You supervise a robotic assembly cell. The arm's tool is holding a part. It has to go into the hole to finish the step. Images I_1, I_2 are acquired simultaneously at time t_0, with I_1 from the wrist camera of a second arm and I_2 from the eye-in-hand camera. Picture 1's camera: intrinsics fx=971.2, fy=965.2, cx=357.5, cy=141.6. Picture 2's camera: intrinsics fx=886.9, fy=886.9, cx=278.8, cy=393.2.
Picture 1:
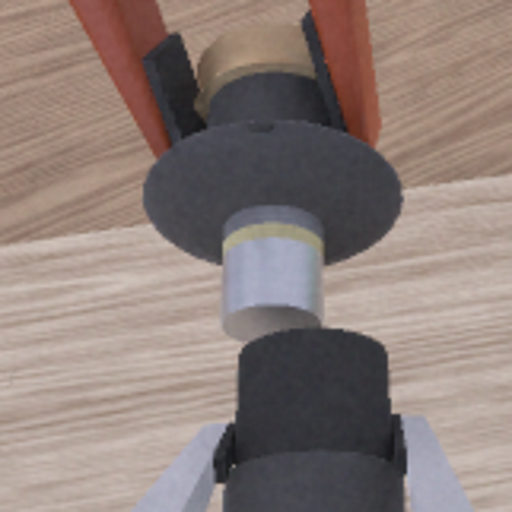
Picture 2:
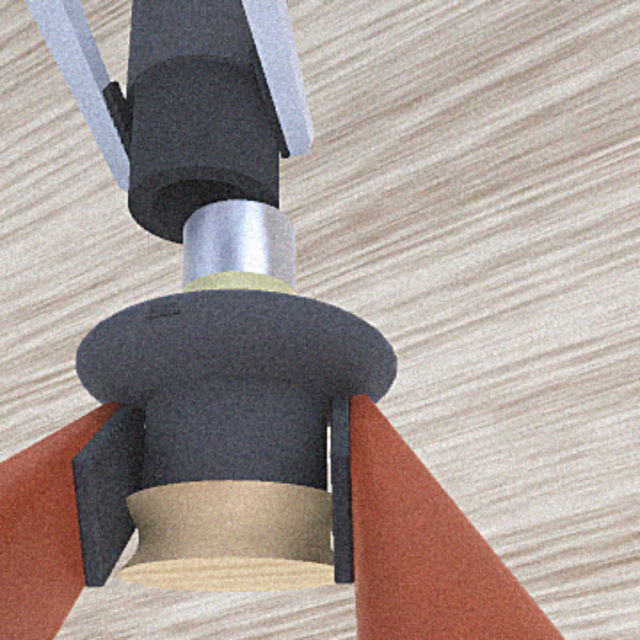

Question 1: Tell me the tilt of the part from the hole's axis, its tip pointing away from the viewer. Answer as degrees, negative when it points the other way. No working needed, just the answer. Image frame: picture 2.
0

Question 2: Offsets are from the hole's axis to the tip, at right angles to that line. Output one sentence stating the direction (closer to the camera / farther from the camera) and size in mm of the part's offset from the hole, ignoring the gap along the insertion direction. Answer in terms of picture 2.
The part is 4.1 mm closer to the camera.

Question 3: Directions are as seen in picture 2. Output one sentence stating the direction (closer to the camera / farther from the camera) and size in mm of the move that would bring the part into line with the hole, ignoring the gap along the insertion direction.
Move it 4.1 mm farther from the camera.
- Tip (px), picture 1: (271, 326)
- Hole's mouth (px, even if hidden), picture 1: (313, 358)
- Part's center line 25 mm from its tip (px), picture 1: (274, 205)
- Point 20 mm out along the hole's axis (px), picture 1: (312, 257)
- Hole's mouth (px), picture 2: (204, 209)
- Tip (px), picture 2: (239, 228)
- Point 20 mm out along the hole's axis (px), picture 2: (200, 315)
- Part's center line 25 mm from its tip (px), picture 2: (237, 369)
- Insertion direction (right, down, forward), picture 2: [0.00, -0.94, 0.34]
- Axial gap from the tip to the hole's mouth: 5.9 mm
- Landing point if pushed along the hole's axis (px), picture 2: (240, 198)
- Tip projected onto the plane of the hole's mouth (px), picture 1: (271, 357)

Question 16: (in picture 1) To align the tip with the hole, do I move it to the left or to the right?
Right

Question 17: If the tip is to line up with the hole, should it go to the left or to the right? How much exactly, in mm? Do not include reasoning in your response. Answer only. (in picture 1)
7.3 mm right
